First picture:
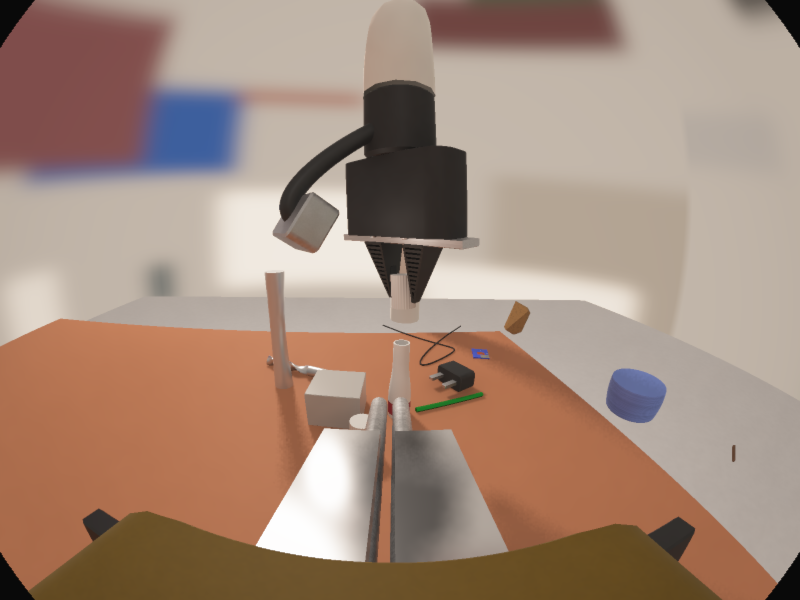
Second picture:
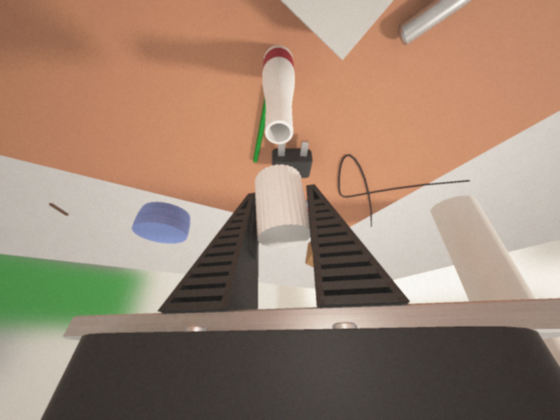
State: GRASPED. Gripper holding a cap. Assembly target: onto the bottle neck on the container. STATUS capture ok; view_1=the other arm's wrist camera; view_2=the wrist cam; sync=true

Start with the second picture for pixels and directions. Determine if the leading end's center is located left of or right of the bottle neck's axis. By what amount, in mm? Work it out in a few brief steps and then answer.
Leading end at (277, 181), bottle neck at (279, 133)
Gap along the axis ≈ 32.2 mm
Pushed straight on, it lands at (277, 133)
Its miss has a component of 1.3 px left
Scale that way ≈ 1.91 px/mm
Offset = 1.3 / 1.91 = 0.7 mm
Final answer: 0.7 mm left
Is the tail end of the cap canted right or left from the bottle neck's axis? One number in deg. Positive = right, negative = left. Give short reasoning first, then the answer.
Leading end at (277, 181)
20 mm back along its center line: (282, 220)
If it were straight, that would be at (278, 220)
The difference has a component of 4.6 px right
At about 2.54 px/mm, that's 4.6 / 2.54 = 1.8 mm
Its tail end leans asin(1.8 / 20) = 5° that way, so its leading end points left
Final answer: +5
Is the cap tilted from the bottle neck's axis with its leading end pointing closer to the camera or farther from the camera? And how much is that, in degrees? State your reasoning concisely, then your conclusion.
If it were straight, the cap would be seen about 51° from end-on
It's seen about 50° from end-on
Its tail end leans 51 - 50 = 1° closer to the camera, so its leading end points farther from the camera
Final answer: 1° farther
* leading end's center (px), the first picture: (403, 307)
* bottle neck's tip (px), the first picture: (401, 342)
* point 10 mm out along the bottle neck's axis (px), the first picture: (402, 331)
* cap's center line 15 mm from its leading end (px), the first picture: (403, 289)
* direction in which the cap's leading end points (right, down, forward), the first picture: [0.03, 0.98, 0.17]
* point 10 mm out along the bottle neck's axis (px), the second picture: (279, 146)
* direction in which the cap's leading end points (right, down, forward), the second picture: [-0.10, -0.84, 0.54]
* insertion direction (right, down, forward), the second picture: [-0.01, -0.85, 0.52]
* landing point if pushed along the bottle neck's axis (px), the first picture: (402, 342)
